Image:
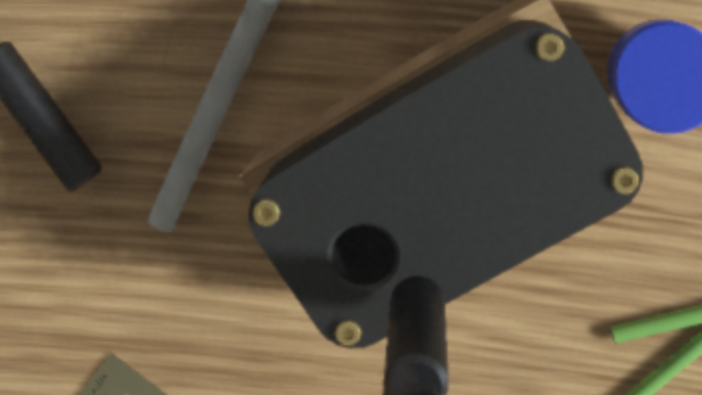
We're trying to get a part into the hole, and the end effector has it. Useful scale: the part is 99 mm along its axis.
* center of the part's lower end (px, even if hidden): (417, 299)
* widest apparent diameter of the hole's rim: 64 px
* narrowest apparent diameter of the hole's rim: 60 px
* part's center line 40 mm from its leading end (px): (416, 376)
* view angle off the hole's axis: 16°
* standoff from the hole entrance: 9.2 mm
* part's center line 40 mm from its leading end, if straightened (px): (418, 371)
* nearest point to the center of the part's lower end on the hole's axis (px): (361, 268)
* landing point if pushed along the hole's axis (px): (417, 286)

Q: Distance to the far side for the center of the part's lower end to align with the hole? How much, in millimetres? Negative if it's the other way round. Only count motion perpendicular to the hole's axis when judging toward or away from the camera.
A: -6.0

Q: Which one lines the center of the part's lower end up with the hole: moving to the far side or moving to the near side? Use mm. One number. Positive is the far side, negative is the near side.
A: -6.0

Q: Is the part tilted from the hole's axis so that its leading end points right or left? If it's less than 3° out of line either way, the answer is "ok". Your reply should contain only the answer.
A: ok

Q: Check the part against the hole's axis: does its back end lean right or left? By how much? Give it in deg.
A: 0°

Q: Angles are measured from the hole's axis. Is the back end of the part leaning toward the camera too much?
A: No

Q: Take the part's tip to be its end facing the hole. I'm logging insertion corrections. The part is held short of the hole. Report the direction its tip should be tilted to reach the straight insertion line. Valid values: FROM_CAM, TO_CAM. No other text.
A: FROM_CAM
